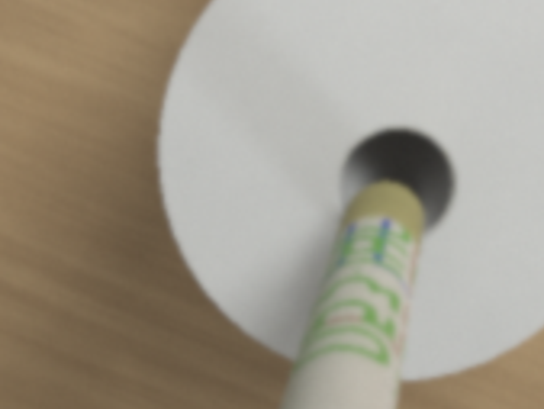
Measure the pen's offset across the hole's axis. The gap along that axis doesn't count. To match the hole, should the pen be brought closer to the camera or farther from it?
Closer
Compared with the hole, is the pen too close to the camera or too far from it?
Too far
